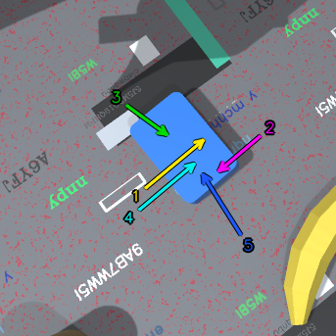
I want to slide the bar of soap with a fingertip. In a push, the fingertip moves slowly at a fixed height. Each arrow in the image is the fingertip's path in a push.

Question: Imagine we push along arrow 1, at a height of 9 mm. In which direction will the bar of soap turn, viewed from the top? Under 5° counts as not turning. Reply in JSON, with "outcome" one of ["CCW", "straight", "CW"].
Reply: {"outcome": "CCW"}
